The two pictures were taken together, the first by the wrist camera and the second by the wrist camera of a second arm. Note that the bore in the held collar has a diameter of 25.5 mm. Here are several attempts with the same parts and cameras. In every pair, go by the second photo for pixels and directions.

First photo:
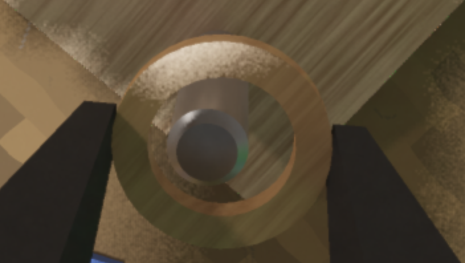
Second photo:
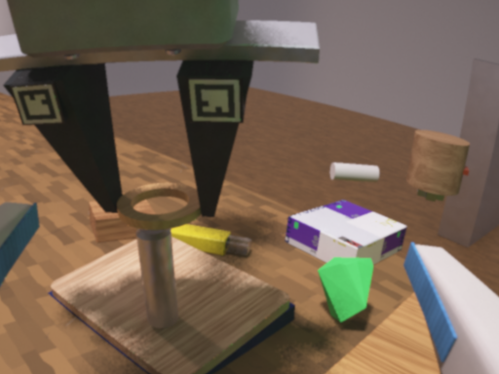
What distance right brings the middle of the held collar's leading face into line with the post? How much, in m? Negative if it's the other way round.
-0.004
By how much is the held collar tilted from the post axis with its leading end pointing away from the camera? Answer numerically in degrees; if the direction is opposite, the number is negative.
0
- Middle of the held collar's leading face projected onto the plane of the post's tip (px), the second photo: (161,221)
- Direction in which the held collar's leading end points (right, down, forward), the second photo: [0.01, 0.84, 0.53]

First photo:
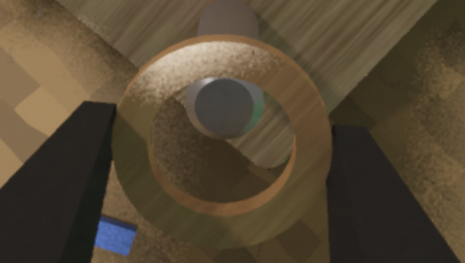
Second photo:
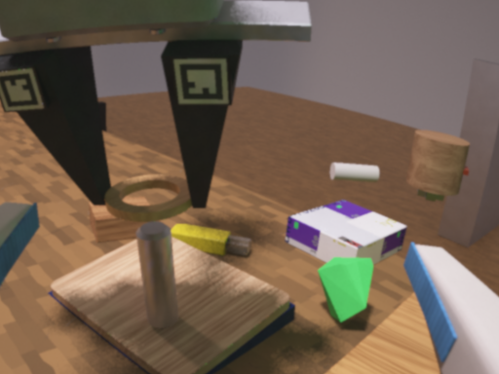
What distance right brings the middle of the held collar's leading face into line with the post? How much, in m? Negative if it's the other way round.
0.000
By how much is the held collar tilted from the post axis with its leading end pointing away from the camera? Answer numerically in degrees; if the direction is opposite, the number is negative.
0
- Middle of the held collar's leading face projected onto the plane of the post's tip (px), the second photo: (153,227)
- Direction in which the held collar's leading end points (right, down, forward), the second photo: [0.02, 0.85, 0.53]

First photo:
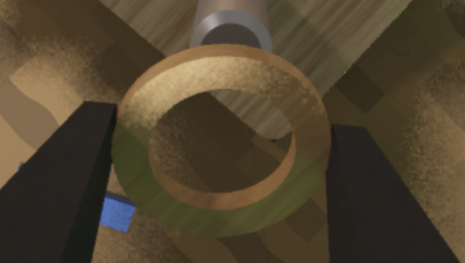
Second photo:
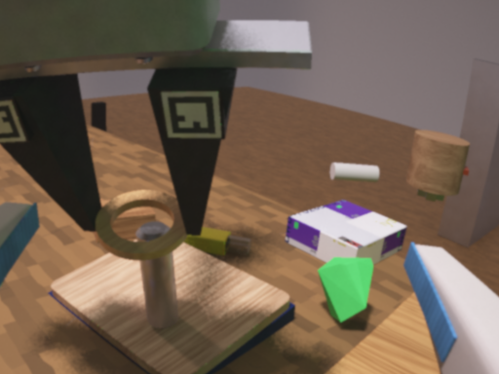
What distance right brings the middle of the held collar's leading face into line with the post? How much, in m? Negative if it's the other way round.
0.004
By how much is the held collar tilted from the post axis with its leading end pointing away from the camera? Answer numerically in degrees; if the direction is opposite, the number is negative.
14
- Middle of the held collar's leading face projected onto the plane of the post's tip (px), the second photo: (144,242)
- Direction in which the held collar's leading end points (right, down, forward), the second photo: [-0.04, 0.70, 0.72]

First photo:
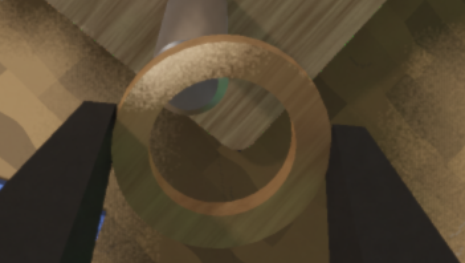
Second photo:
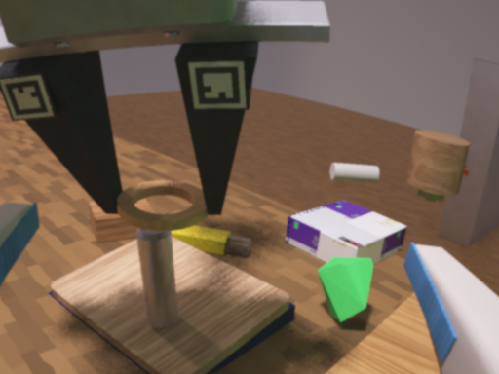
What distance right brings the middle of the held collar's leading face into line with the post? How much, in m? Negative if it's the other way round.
-0.005
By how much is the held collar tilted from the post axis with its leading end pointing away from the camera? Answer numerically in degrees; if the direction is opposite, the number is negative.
1
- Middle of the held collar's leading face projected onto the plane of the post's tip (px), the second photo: (165,233)
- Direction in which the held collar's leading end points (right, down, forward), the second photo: [-0.06, 0.84, 0.54]
